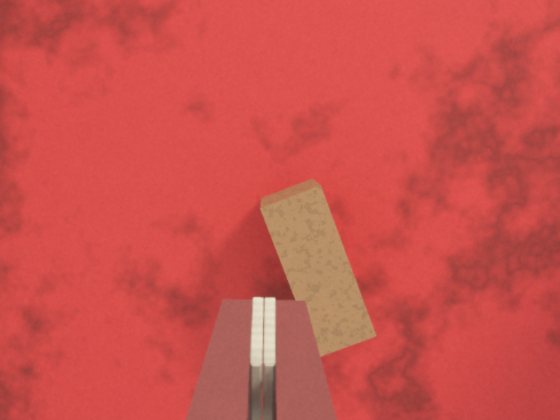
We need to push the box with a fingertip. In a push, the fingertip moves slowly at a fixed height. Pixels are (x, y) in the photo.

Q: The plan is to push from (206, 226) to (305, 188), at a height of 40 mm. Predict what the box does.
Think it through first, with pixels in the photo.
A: In the photo, it goes mostly right.
The center of mass is at (314, 262). Projected to the push's height, it's at (316, 267).
The push's line passes above the center of mass.
Pushing right, above the center of mass, turns it clockwise.
Answer: It slides, and turns clockwise by about 40° (seen from above).
